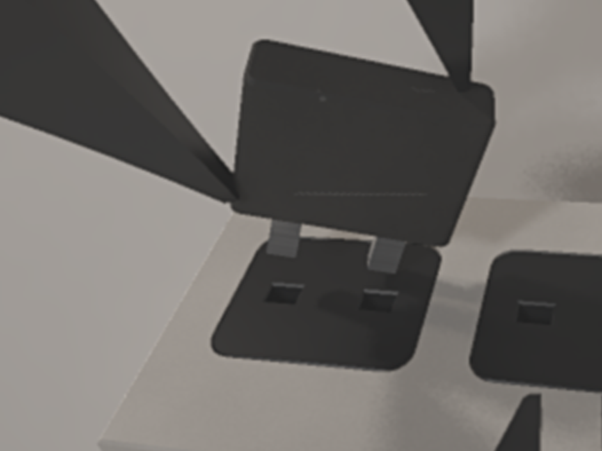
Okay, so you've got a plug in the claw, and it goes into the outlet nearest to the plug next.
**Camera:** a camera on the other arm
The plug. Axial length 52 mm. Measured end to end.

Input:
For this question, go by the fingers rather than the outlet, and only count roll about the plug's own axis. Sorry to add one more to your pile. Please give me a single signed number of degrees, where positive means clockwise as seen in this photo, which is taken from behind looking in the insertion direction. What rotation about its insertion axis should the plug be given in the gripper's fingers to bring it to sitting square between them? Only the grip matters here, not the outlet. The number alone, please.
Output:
-16

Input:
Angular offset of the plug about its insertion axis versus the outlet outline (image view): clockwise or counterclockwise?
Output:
counterclockwise

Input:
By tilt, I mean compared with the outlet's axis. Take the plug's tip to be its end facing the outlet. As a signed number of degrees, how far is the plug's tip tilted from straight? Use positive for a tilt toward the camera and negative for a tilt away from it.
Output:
-13°

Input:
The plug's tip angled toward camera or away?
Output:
away

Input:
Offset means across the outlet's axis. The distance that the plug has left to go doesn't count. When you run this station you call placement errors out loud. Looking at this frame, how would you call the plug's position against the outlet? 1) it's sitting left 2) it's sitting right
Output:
2

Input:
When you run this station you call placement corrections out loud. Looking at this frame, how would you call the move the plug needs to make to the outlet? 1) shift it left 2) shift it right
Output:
1

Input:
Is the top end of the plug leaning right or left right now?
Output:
Right

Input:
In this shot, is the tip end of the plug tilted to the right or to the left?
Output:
It's tilted to the left.

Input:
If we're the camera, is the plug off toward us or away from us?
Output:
away from us
